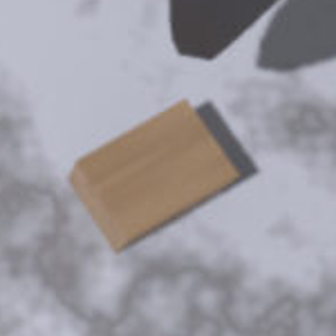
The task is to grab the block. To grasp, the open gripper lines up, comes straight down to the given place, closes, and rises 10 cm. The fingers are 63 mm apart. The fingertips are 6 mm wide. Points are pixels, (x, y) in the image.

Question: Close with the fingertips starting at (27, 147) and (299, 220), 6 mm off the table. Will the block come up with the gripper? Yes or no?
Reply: Yes
